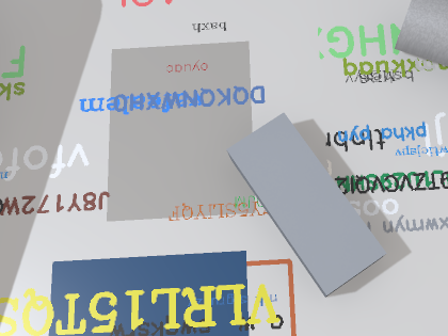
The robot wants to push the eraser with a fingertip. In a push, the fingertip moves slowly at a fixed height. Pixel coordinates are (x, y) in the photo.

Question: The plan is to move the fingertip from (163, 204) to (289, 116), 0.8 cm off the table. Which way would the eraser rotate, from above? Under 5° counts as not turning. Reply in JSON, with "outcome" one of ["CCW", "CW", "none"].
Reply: {"outcome": "CW"}

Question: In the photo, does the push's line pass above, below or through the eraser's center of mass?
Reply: Above it

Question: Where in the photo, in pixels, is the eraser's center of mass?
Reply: (304, 204)
